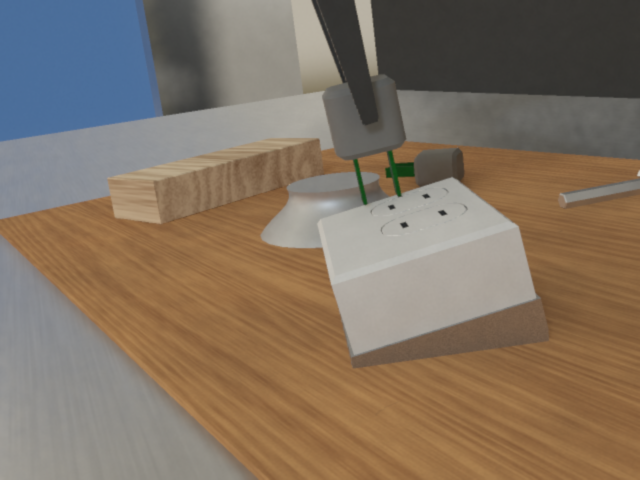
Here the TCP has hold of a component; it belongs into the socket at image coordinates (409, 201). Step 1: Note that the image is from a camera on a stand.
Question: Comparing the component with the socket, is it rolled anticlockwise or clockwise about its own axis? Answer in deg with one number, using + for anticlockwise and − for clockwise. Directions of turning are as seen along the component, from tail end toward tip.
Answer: -1

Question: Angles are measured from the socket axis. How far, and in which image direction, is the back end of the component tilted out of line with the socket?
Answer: 4° to the right

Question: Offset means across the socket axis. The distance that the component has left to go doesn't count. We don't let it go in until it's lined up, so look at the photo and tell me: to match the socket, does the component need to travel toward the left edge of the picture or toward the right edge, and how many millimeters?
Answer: Toward the right edge, 9.1 mm

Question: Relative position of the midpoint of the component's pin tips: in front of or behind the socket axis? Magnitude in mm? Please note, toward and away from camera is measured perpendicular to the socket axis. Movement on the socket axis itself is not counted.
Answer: 12.2 mm behind

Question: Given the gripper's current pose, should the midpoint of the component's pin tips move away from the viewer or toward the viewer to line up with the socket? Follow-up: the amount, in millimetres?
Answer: 12.2 mm toward

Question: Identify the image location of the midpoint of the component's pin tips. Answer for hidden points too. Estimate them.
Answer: (381, 199)

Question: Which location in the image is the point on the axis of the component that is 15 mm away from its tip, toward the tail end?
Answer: (373, 160)

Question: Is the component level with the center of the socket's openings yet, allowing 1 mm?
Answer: Yes

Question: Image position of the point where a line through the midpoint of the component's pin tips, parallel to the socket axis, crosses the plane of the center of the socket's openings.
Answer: (382, 201)
